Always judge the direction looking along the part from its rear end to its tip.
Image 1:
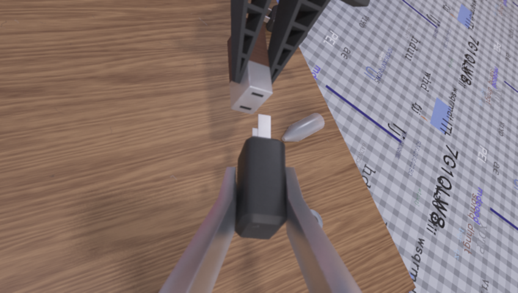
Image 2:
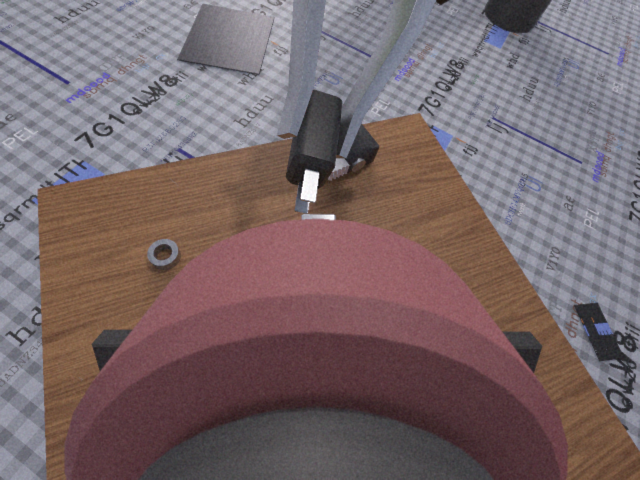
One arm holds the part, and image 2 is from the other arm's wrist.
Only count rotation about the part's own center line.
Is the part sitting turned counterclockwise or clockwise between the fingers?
Clockwise

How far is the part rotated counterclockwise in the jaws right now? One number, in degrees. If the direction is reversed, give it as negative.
-14.4
